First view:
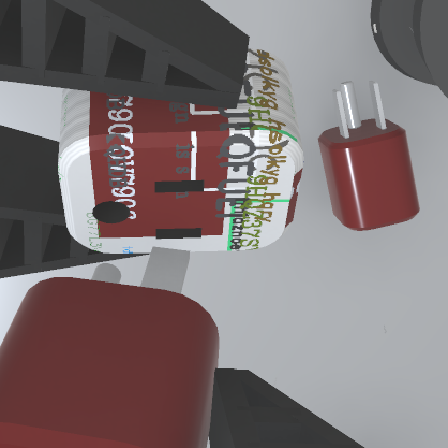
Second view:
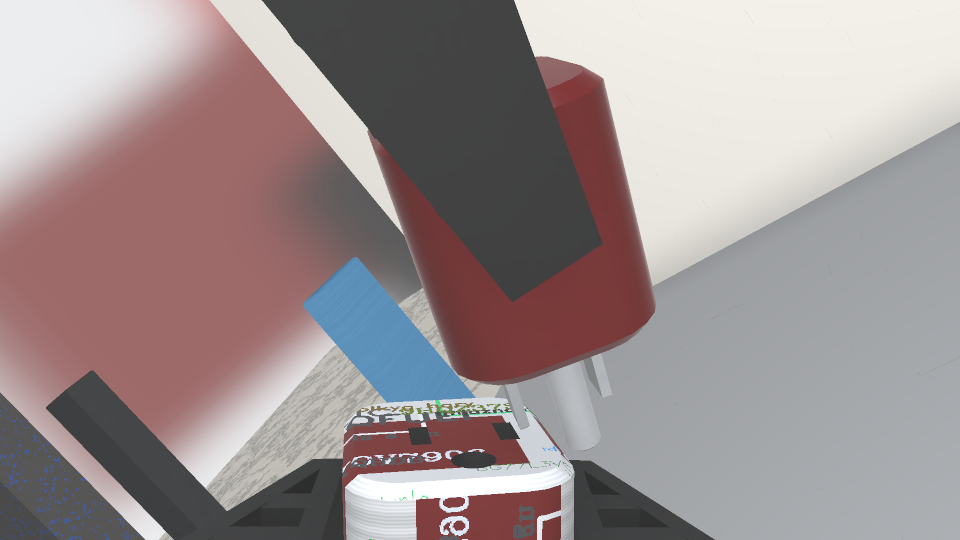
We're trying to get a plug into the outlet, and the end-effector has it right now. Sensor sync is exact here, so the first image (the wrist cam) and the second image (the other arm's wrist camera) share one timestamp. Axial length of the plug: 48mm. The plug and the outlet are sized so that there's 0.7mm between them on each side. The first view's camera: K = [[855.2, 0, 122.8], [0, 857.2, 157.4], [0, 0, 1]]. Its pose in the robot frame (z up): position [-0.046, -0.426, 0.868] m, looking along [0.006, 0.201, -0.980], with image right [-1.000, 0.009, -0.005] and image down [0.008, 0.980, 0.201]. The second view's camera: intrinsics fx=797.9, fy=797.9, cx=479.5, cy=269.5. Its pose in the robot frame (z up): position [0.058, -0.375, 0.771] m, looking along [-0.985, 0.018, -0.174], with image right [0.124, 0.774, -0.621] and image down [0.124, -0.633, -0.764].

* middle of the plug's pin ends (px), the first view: x=141, y=276
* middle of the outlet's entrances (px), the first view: x=147, y=211
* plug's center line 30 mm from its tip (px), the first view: x=100, y=407
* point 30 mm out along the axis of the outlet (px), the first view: x=151, y=385
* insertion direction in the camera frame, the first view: [0.00, -0.77, 0.64]
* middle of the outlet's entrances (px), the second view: x=467, y=445
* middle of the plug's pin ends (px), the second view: x=571, y=420
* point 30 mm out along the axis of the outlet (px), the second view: x=465, y=231
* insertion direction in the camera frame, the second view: [0.01, 0.99, 0.13]
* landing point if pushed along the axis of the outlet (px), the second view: x=571, y=442
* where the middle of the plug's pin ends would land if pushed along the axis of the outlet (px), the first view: x=141, y=261
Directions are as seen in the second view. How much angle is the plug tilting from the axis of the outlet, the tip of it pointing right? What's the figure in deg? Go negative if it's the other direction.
16
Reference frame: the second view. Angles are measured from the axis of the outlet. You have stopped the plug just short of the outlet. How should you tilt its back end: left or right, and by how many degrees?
Right, 16°
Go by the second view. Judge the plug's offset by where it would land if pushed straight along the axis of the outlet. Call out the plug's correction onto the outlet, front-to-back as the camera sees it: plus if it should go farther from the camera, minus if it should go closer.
-2 mm
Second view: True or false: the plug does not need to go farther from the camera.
True
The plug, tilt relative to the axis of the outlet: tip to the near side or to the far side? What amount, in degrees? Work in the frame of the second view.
far side, 16 degrees
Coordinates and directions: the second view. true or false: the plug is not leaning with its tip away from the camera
false
